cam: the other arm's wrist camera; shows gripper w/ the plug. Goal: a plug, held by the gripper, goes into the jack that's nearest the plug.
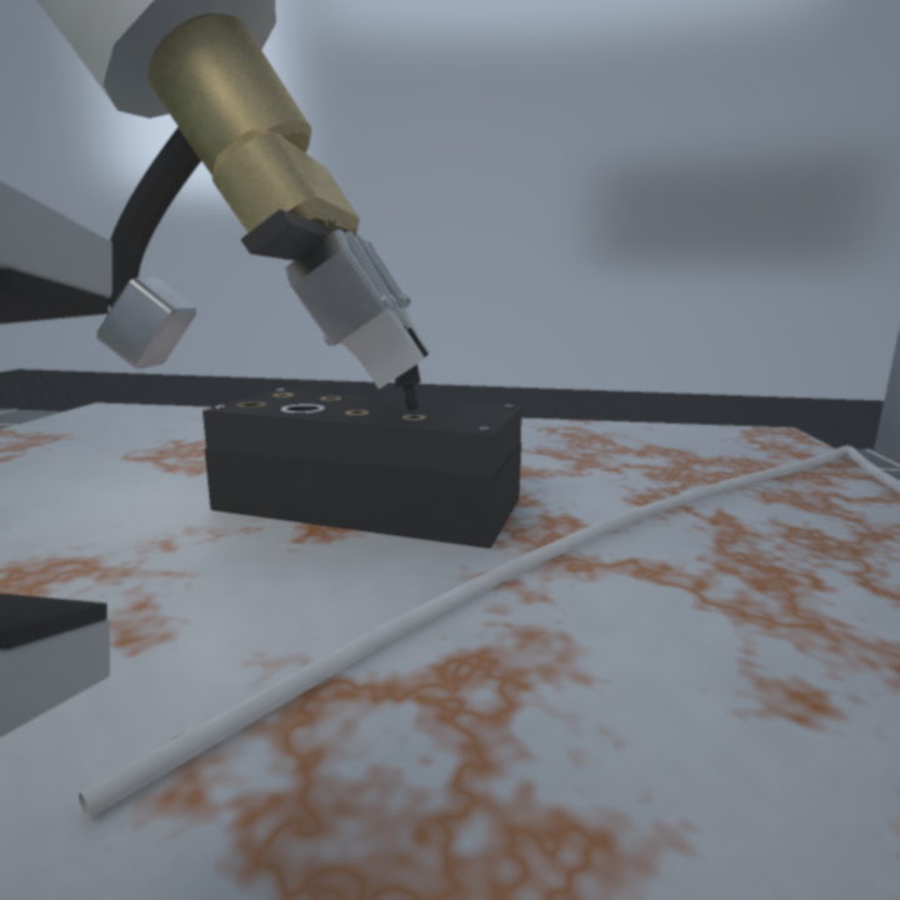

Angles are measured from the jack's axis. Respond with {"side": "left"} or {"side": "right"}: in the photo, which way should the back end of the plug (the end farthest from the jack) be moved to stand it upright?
{"side": "right"}
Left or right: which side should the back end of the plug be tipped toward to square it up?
Right
